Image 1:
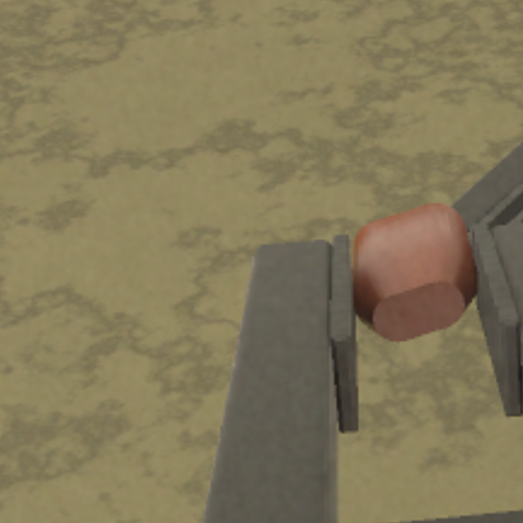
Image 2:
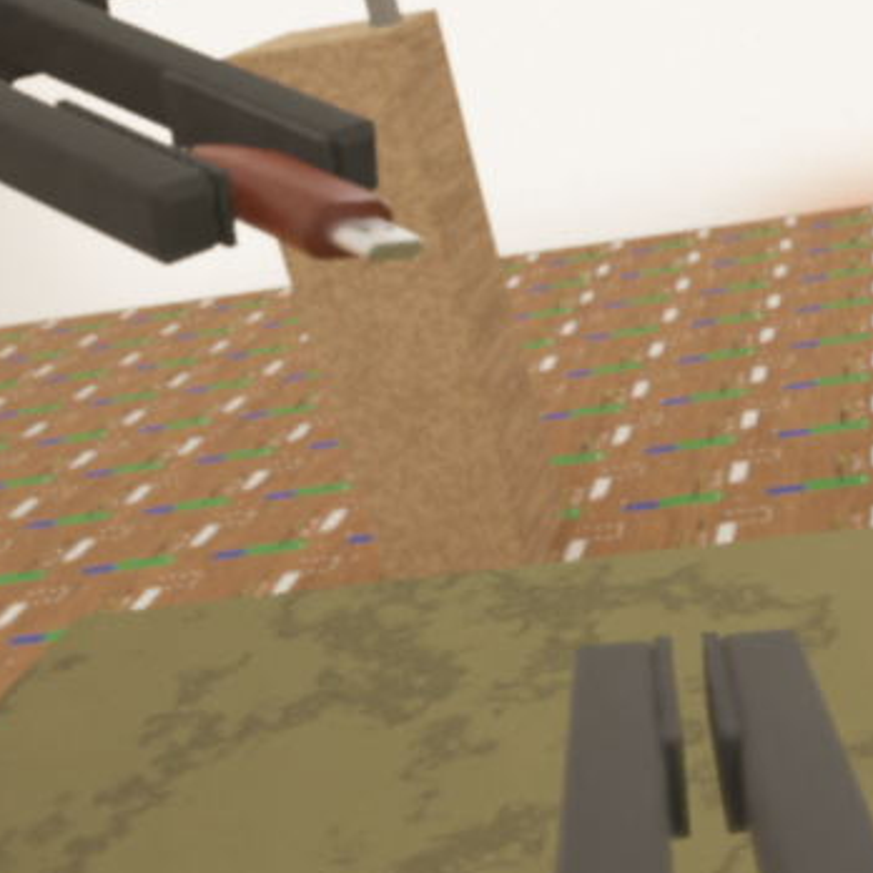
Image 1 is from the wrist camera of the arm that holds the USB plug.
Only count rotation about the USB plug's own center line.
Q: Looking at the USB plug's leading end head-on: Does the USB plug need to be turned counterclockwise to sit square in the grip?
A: yes
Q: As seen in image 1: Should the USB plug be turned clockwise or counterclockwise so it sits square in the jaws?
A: clockwise
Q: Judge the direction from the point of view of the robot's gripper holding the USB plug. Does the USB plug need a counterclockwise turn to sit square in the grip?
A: no
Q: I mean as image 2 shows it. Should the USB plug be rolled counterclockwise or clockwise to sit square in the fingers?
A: counterclockwise
